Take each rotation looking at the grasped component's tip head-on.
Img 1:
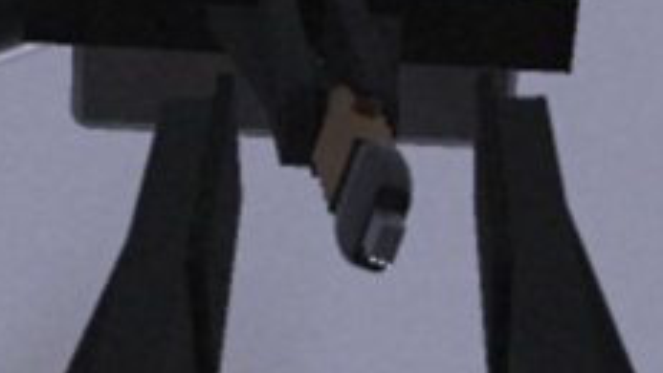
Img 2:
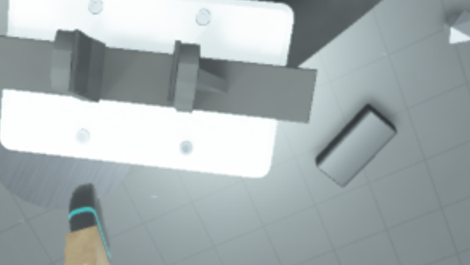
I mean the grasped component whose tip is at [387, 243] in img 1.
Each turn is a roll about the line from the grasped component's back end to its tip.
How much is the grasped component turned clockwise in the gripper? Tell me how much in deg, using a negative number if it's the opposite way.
16
